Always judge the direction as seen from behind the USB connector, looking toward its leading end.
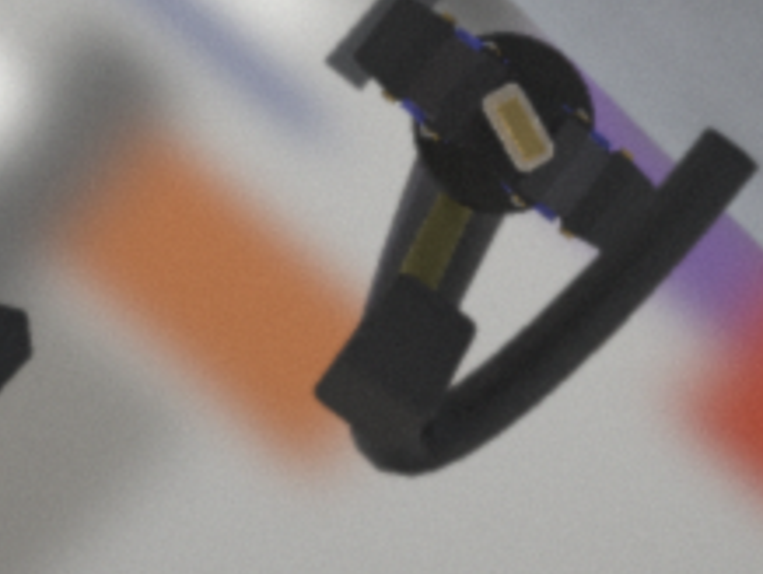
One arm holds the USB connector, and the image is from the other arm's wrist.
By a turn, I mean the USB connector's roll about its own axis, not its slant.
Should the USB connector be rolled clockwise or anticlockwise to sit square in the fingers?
clockwise

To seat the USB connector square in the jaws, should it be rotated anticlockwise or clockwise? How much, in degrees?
23 degrees clockwise
